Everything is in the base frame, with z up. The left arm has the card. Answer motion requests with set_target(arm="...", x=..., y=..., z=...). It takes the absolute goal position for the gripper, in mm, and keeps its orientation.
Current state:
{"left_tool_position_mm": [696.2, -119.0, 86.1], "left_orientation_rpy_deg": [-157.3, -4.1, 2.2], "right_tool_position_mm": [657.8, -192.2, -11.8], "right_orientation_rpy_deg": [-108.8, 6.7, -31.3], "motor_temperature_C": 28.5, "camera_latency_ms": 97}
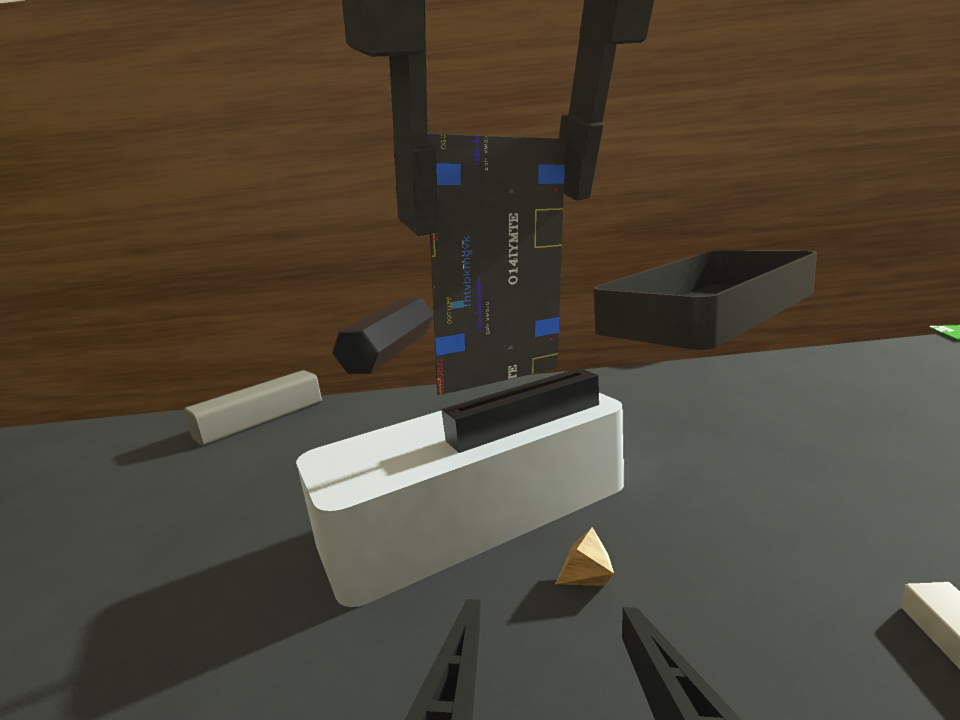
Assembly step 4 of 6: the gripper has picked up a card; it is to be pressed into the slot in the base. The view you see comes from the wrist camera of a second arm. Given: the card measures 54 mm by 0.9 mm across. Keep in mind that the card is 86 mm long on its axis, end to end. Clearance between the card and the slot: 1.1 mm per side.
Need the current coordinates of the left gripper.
[696.2, -119.0, 86.1]
